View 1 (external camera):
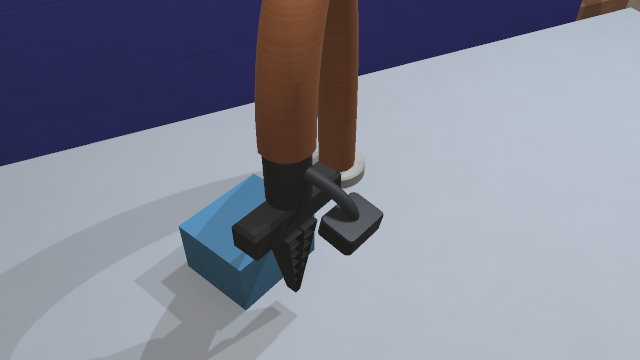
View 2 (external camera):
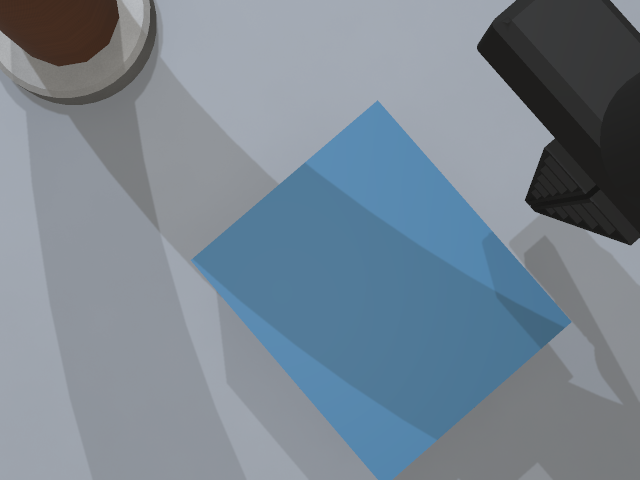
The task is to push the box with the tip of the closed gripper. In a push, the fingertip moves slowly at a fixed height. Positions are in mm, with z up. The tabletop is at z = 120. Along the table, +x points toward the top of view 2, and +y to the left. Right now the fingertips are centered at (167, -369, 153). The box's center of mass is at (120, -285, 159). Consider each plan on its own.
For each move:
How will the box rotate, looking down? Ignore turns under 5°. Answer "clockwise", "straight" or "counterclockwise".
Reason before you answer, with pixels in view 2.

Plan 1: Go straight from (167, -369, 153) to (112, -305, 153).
Center of mass: (374, 290)
Path: (540, 196) to (415, 305)
Looking along the push, its line passes 19 mm left of the center of mass.
Pushing on the left turns it clockwise.
Answer: clockwise

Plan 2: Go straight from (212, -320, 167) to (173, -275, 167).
Center of mass: (374, 290)
Path: (448, 101) to (356, 180)
Looking along the push, its line passes 47 mm right of the center of mass.
Pushing on the right turns it counterclockwise.
Answer: counterclockwise
